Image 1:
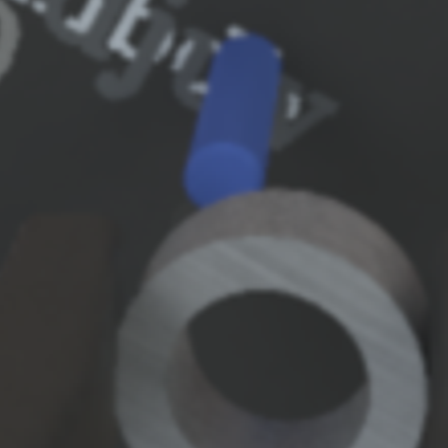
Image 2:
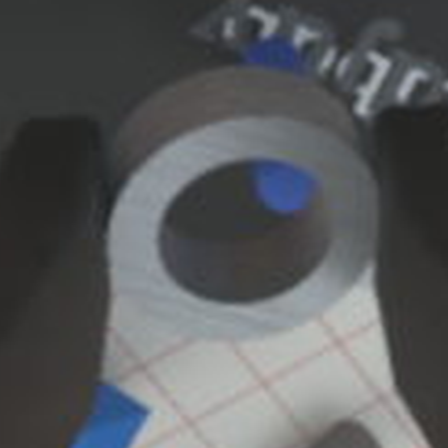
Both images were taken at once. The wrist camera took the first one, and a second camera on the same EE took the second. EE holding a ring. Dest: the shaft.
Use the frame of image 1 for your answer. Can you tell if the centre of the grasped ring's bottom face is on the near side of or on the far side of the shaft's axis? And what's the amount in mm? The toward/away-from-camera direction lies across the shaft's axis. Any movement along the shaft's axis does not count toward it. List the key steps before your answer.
Image 1: leading end at [283, 330], shaft at [223, 182]
Image 2: leading end at [233, 175], shaft at [291, 186]
Let g be the gap along the axis, d the offset away from image 1's camera, and s the offset to the right in image 1
s ≈ 6.7 mm
In image 1 it looks 10.2 mm out along the axis: 0.46 g + 0.89 d - 0.04 s = 10.2
In image 2 it looks -1.8 mm out along the axis: 0.58 g - 0.8 d - 0.17 s = -1.8
Solving: g = 8.8 mm, d = 7.2 mm
=> Far side, 7.2 mm
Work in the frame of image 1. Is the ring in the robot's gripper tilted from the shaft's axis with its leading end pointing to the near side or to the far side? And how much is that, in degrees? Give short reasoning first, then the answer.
Leading end at [283, 330]
10 mm back along its center line: [263, 399]
If it were straight, that would be at [275, 405]
The difference has a component of 3.7 px to the near side
At about 12.27 px/mm, that's 3.7 / 12.27 = 0.3 mm
Its tail end leans asin(0.3 / 10) = 2° that way, so its leading end points to the far side
=> Far side, 2 degrees
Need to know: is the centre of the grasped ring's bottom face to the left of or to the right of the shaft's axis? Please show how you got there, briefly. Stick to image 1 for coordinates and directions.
Leading end at [283, 330], shaft at [223, 182]
Gap along the axis ≈ 8.9 mm
Pushed straight on, it lands at [289, 271]
Its miss has a component of 79.1 px right
Scale that way ≈ 11.8 px/mm
Offset = 79.1 / 11.8 = 6.7 mm
=> Right
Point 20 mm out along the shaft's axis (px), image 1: [197, 312]
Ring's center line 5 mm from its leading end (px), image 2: [241, 209]
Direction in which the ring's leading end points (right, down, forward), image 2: [-0.16, -0.41, 0.90]
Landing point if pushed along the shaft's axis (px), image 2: [228, 122]
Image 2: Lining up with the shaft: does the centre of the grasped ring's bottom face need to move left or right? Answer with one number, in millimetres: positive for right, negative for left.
5.3
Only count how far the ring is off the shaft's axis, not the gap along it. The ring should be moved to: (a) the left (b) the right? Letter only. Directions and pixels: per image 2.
b
